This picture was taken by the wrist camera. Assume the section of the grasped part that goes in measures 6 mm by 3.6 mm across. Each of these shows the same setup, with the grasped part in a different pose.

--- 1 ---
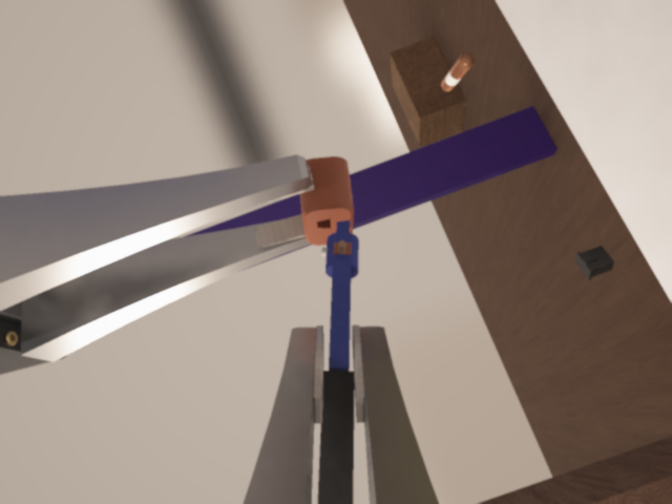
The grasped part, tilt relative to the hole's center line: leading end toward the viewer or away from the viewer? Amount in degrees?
Away, 7°

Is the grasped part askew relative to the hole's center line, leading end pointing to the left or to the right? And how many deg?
Right, 7°

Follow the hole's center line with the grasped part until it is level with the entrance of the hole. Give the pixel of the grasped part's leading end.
(341, 210)

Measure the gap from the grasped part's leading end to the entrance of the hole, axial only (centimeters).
0.44 cm

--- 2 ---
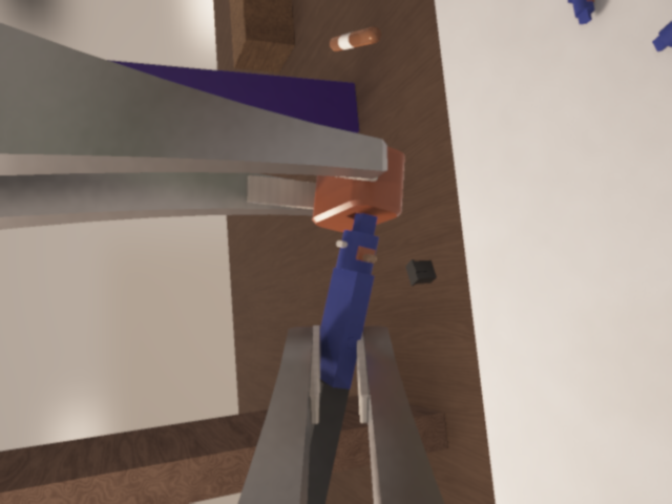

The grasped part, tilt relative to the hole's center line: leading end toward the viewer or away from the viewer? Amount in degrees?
Toward, 11°

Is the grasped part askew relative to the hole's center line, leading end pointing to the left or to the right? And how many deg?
Right, 8°

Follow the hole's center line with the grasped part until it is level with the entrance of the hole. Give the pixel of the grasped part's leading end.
(365, 212)

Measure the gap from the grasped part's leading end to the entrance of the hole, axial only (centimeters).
0.07 cm

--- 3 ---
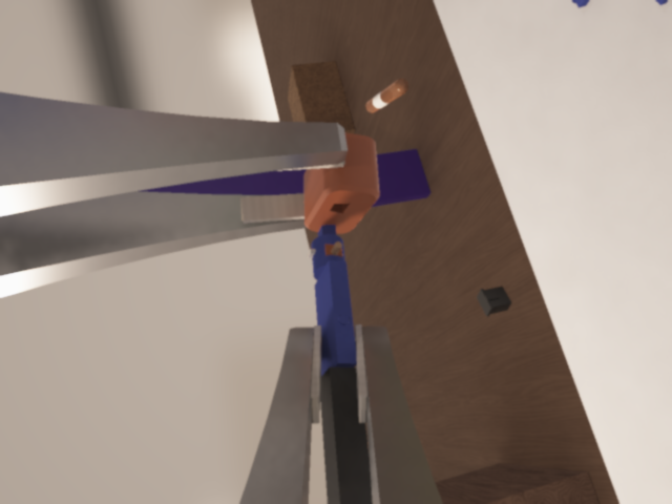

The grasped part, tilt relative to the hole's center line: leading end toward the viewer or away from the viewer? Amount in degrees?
Away, 11°

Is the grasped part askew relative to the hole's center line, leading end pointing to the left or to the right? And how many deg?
Left, 3°

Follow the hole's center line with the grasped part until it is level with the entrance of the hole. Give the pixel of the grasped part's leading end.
(325, 227)

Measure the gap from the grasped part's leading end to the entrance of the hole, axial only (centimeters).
0.07 cm

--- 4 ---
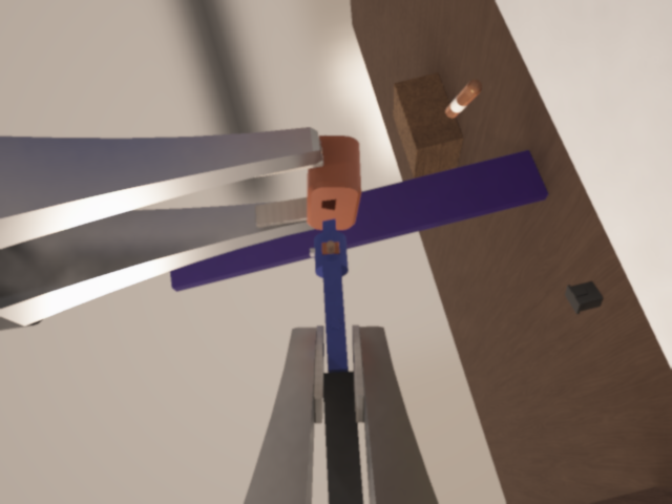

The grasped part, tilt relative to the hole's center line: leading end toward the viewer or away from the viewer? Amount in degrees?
Away, 2°

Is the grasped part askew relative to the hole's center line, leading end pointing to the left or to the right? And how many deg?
Left, 2°

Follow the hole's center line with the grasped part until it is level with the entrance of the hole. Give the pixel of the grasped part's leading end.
(328, 202)

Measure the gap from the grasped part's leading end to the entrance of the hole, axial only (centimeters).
0.67 cm
